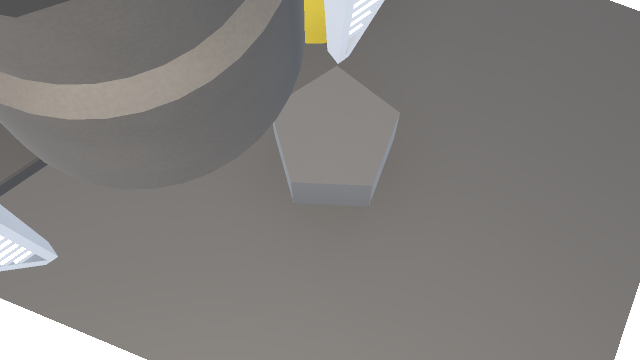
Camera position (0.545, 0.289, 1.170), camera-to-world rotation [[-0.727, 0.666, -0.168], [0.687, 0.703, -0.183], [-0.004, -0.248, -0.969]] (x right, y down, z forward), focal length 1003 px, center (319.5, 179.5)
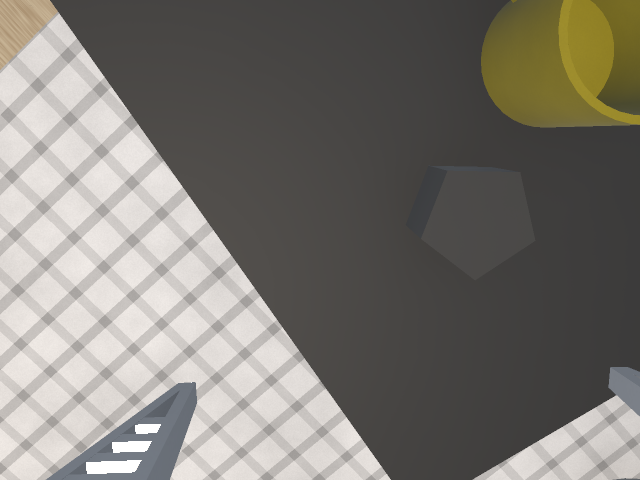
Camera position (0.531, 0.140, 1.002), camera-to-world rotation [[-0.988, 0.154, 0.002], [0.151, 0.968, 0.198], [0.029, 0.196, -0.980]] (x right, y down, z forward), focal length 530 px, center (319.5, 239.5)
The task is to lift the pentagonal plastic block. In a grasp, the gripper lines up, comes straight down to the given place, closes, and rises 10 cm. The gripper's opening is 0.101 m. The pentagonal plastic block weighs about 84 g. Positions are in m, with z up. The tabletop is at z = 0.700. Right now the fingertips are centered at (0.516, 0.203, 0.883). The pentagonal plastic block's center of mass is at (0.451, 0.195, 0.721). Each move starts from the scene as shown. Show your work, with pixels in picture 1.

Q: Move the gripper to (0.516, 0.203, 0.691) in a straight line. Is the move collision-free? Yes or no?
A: Path of the gripper's tip: (196, 150) to (245, 260)
Height above the table: 0.183 m to -0.009 m
After 0.142 m, a finger hits the pentagonal plastic block at (334, 164).
Answer: No

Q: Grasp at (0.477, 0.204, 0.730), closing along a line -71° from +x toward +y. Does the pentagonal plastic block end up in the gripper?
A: Open fingertips: (207, 140) and (404, 241)
Their height above the table: 0.030 m
Way in: clear.
The fingers overlap it by 0.011 m from their tips.
They meet a corner or a slope.
That's too steep for friction to hold.
Answer: No.
